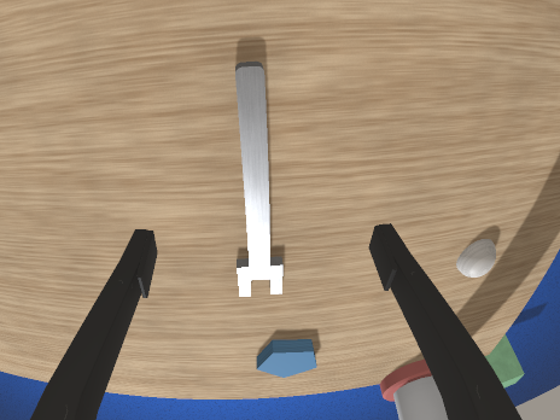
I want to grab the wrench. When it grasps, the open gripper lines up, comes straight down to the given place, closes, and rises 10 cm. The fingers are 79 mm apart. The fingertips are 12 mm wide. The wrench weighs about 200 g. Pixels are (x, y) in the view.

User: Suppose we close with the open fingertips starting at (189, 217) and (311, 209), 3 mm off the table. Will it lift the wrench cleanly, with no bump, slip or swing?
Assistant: Yes.
